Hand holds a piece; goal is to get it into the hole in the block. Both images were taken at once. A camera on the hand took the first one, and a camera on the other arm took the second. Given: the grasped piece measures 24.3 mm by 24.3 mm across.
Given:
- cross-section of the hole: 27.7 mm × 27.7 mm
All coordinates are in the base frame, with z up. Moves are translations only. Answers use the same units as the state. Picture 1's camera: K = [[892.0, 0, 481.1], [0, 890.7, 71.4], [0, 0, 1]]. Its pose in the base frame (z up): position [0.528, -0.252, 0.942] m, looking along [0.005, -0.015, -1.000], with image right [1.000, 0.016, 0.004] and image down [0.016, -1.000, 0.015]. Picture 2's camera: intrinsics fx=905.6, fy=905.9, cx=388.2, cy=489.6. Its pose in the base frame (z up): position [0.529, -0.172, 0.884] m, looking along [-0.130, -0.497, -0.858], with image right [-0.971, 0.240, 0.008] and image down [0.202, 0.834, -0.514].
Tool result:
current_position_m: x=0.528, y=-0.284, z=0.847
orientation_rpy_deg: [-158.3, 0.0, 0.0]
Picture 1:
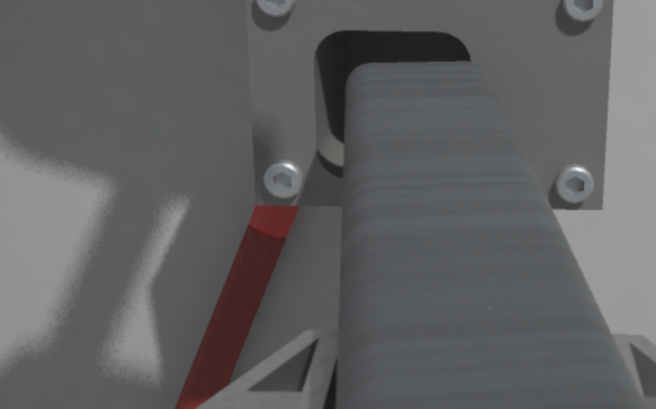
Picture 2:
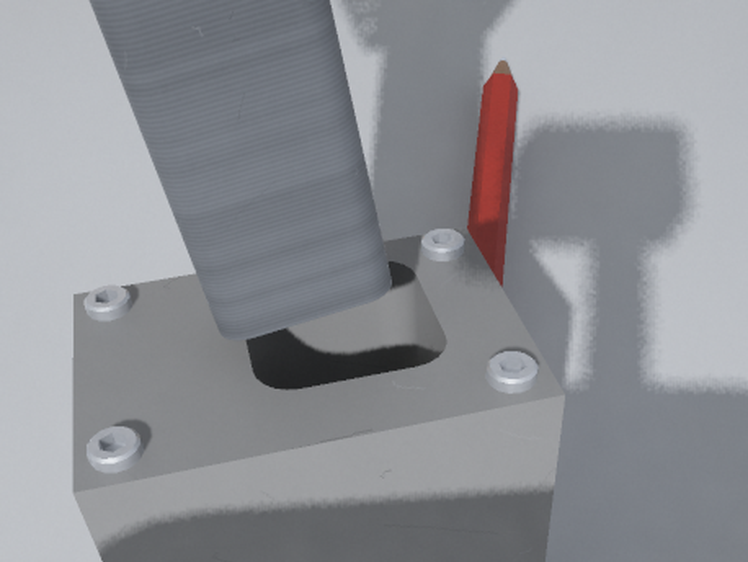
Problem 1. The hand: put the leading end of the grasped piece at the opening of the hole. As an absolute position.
x=0.523, y=-0.280, z=0.840
